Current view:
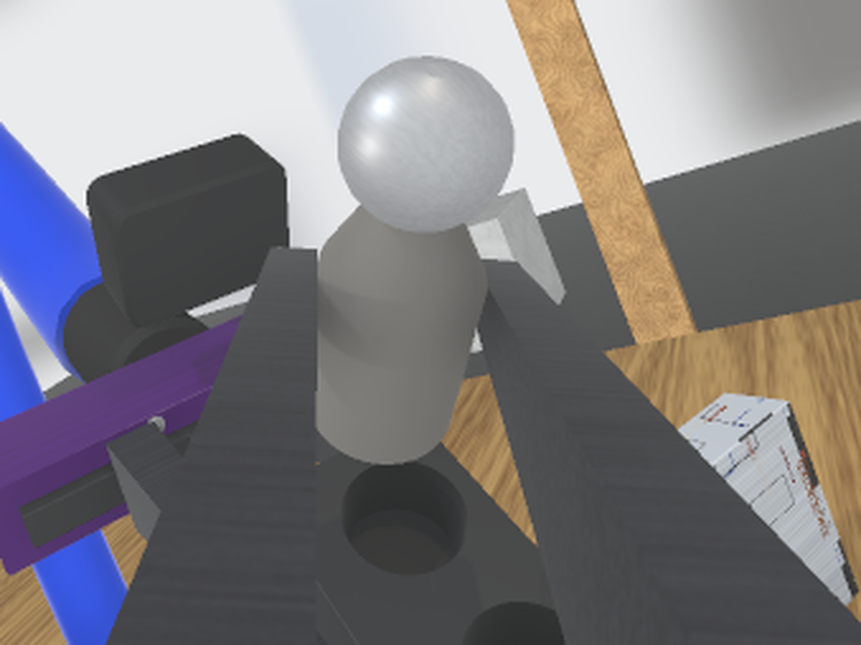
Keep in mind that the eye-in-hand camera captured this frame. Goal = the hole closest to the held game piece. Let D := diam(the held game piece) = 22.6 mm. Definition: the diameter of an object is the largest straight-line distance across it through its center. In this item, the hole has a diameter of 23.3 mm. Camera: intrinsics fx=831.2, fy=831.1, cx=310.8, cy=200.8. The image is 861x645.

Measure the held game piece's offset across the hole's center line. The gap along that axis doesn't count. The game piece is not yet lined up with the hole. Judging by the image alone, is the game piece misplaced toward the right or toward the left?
Toward the left
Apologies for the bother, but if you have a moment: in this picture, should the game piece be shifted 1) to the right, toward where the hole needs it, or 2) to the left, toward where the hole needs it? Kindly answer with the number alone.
1
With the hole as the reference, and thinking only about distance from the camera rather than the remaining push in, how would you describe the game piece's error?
Closer to the camera than the target
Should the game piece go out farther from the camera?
Yes
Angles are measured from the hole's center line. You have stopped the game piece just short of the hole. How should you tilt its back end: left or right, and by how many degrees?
Left, 4°
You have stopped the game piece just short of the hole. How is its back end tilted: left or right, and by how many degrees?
Right, 4°
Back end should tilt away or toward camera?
away
